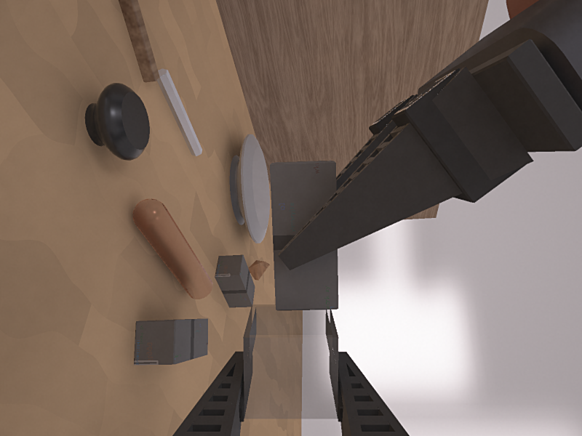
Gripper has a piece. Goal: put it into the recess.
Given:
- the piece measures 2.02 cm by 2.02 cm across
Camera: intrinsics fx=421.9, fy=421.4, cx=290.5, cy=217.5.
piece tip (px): x=307, y=300
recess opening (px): x=291, y=319
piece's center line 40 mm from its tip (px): x=303, y=184
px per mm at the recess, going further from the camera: 1.2
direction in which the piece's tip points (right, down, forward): [0.03, 0.99, 0.14]
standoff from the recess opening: 1.8 mm
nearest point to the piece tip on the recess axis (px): x=291, y=314
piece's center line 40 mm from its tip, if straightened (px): x=307, y=184
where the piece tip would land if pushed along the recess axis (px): x=307, y=305
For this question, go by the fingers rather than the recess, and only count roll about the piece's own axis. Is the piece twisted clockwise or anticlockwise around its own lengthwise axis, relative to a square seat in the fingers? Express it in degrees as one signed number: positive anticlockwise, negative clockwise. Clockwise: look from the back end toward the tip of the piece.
0
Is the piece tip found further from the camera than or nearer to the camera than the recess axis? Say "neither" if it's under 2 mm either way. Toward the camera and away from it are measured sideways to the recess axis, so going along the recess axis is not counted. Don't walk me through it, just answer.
further
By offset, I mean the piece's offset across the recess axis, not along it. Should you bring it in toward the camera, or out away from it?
In toward the camera
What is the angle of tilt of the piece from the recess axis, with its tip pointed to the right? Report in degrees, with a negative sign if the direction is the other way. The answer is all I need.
+2
